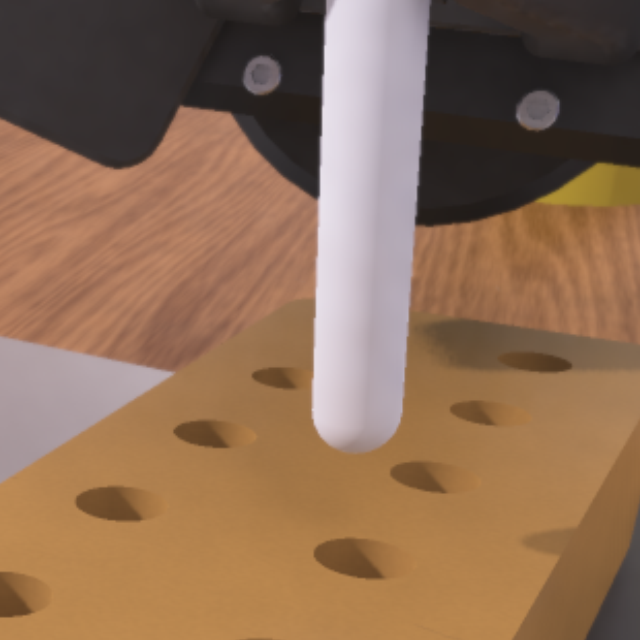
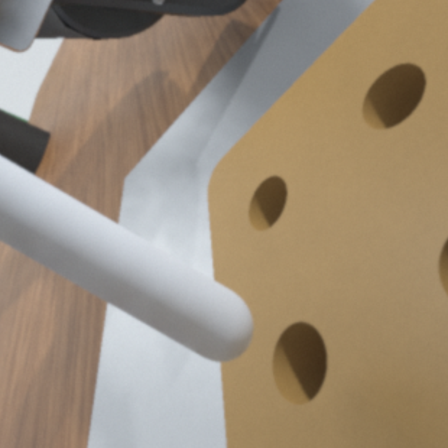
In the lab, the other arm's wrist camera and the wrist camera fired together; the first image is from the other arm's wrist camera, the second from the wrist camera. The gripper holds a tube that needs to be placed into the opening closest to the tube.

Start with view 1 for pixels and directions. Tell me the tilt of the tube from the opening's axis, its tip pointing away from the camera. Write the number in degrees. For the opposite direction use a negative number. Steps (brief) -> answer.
If it were straight, the tube would be seen about 71° from end-on
It's seen about 64° from end-on
Its rear end leans 71 - 64 = 7° closer to the camera, so its tip points farther from the camera
Answer: 7
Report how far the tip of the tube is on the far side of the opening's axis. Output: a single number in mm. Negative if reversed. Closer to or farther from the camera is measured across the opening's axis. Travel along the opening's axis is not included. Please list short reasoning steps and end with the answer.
View 1: tip at [354, 448], opening at [364, 558]
View 2: tip at [244, 339], opening at [298, 361]
Let g be the gap along the axis, d the offset away from view 1's camera, and s the offset to the right in view 1
s ≈ -2.5 mm
In view 1 it looks 10.8 mm out along the axis: 0.92 g + 0.39 d = 10.8
In view 2 it looks 6.1 mm out along the axis: 0.78 g - 0.46 d + 0.42 s = 6.1
Solving: g = 10.7 mm, d = 2.5 mm
Answer: 2.5
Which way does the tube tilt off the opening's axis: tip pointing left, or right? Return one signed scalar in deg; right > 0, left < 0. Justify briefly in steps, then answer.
Tip at [354, 448]
30 mm back along its center line: [370, 147]
If it were straight, that would be at [398, 139]
The difference has a component of 26.6 px left
At about 11.3 px/mm, that's 26.6 / 11.3 = 2.4 mm
Its rear end leans asin(2.4 / 30) = 5° that way, so its tip points right
Answer: 5
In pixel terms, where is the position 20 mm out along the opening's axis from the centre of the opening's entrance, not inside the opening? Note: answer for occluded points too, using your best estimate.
[393, 368]
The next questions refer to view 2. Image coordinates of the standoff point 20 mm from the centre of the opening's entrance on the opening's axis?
[165, 308]
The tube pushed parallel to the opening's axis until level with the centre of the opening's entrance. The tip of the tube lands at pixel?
[317, 368]
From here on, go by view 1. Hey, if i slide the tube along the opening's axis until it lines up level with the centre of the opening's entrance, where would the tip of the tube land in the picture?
[341, 545]
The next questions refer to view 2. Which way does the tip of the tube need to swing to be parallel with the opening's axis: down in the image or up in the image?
Up
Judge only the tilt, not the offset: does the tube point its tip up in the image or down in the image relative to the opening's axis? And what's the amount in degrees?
Down, 8°
